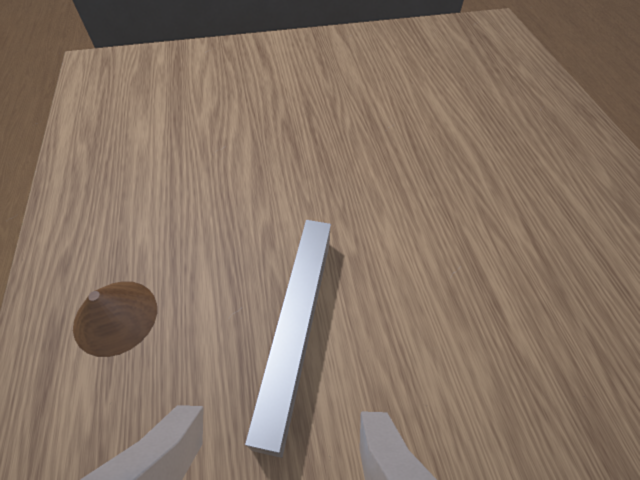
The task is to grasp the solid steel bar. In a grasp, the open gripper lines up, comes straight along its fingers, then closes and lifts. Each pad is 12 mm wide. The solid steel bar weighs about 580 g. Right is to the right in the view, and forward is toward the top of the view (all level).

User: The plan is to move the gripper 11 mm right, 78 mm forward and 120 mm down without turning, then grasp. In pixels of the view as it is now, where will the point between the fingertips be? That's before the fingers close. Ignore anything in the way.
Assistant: (316, 328)

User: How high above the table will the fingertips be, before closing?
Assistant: 14 mm

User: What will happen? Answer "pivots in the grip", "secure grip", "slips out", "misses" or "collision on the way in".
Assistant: collision on the way in

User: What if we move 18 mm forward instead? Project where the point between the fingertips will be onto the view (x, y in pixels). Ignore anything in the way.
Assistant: (284, 366)

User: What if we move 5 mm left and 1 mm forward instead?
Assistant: (266, 425)

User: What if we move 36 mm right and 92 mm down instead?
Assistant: (368, 460)

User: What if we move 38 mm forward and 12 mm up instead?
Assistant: (286, 293)

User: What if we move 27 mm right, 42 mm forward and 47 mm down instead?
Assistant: (353, 344)

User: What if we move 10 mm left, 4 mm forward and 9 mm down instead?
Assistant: (250, 418)

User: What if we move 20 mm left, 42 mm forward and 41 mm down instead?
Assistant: (246, 338)

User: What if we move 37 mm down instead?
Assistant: (288, 445)
